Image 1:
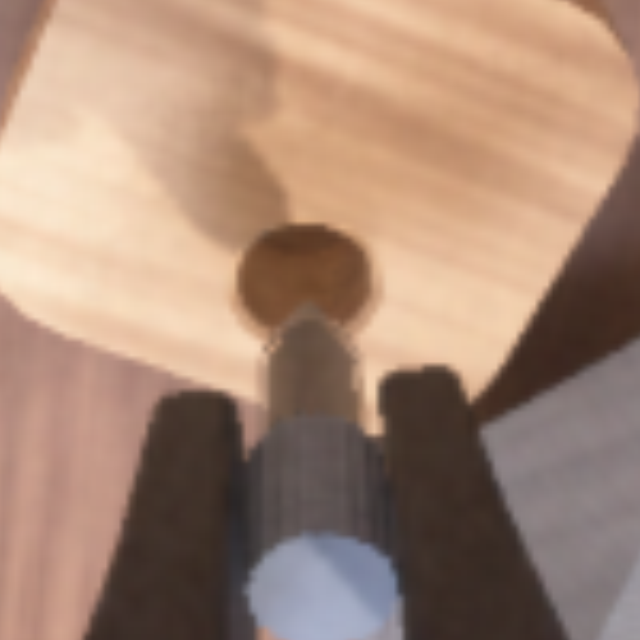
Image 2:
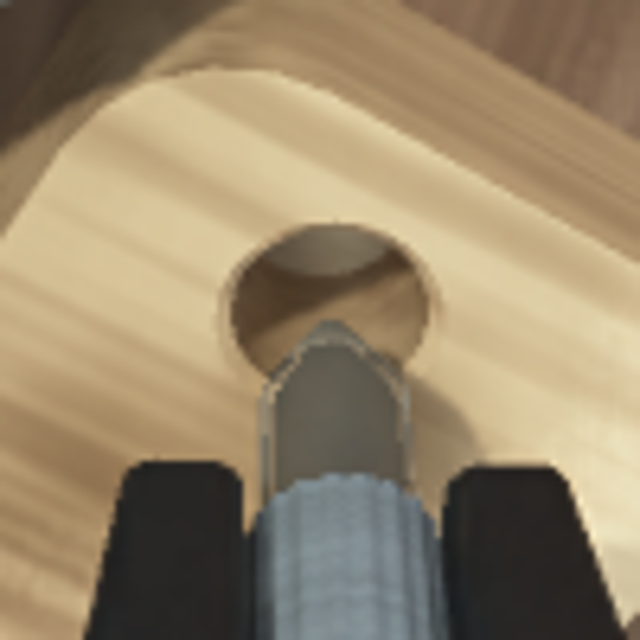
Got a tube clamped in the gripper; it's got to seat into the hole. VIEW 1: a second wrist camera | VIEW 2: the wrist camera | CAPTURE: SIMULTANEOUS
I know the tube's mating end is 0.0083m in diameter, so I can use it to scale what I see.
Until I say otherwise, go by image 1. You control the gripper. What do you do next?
It's lined up and straight, so push it straight in.
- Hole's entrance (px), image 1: (304, 286)
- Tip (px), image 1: (307, 312)
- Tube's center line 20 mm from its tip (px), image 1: (315, 458)
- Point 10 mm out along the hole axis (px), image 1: (308, 353)
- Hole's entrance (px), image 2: (330, 322)
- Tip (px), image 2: (330, 333)
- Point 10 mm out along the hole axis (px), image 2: (335, 417)
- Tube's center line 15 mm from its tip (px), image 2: (338, 484)
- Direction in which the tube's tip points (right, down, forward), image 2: [0.00, -0.49, 0.87]
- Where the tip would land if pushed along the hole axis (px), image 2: (329, 309)
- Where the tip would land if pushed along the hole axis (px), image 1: (306, 295)

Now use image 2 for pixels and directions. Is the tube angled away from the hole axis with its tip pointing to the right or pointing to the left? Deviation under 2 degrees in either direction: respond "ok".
ok
